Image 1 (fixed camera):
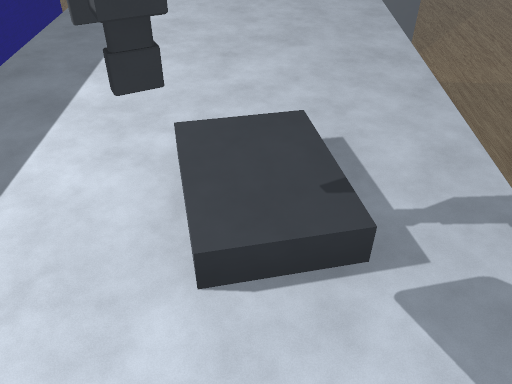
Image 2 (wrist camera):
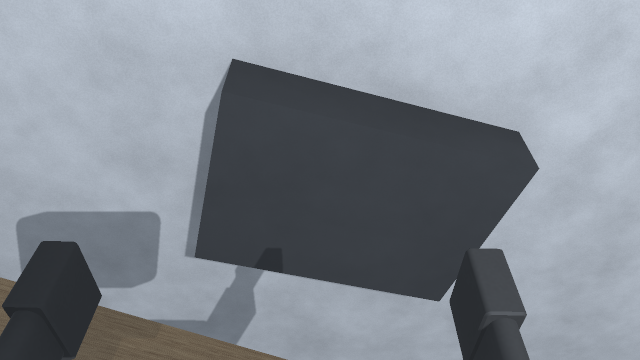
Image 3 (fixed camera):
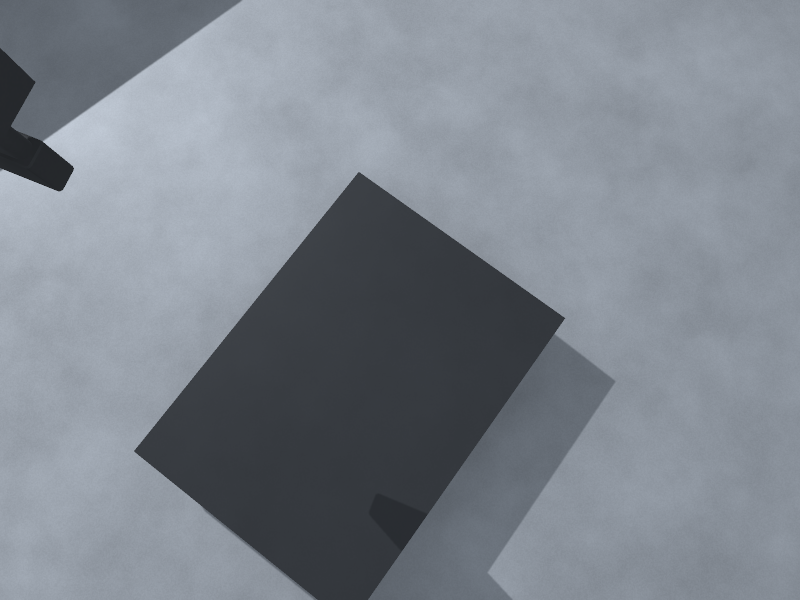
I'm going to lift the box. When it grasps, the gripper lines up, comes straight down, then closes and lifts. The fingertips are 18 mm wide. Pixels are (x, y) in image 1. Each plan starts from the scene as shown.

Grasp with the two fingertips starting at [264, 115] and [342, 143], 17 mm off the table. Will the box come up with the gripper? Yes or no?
No

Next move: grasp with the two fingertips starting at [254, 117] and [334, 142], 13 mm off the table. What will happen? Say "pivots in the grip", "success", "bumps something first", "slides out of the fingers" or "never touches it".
slides out of the fingers

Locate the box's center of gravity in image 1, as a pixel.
[259, 183]
